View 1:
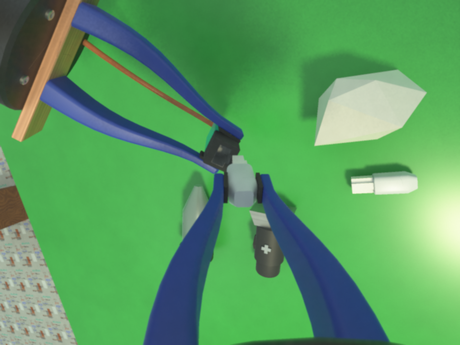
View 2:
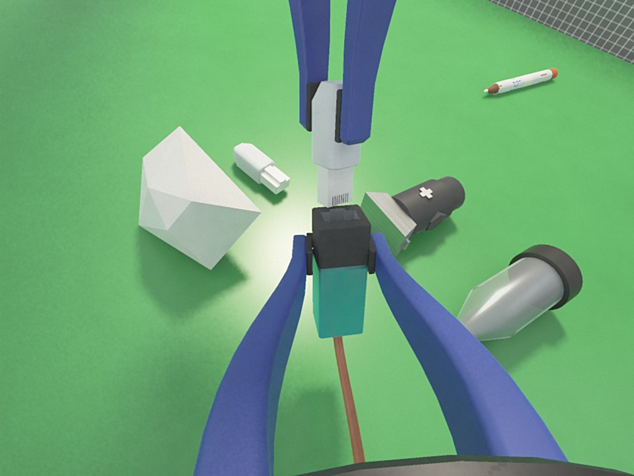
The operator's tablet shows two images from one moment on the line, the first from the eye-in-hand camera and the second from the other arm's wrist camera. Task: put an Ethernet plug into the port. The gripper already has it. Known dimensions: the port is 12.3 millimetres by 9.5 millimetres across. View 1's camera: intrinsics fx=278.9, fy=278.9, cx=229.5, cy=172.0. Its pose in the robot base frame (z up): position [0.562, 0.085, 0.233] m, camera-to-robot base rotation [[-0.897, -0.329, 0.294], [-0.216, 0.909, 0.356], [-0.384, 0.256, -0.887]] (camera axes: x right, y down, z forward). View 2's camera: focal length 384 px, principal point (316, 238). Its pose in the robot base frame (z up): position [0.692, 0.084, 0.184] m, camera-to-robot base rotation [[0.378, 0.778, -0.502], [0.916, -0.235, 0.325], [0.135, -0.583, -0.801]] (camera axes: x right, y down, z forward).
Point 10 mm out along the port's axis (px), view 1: (221, 162)
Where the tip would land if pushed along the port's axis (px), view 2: (334, 202)
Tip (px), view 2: (334, 201)
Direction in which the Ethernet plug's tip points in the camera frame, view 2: [-0.01, 0.88, 0.47]
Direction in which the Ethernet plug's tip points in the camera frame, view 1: [-0.05, -0.43, 0.90]
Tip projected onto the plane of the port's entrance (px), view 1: (237, 163)
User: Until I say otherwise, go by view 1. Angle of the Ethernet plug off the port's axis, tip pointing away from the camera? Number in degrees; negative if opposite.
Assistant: -1
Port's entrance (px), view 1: (221, 155)
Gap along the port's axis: 0 mm
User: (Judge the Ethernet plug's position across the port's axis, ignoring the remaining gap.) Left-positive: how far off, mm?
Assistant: -9 mm
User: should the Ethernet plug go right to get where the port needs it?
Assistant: no
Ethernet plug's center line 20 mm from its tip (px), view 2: (336, 149)
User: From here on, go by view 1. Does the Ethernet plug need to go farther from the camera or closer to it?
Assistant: Closer to the camera, by 6 mm.
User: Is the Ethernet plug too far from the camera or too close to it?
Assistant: Too far from the camera, by 6 mm.
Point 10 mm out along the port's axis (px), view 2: (341, 189)
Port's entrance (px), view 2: (340, 215)
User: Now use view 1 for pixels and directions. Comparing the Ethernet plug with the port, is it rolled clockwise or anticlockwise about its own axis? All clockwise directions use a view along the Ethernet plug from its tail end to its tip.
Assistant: Anticlockwise
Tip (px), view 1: (237, 163)
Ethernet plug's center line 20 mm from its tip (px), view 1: (240, 178)
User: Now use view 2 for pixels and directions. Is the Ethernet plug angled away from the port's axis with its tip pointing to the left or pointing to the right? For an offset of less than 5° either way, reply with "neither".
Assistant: neither
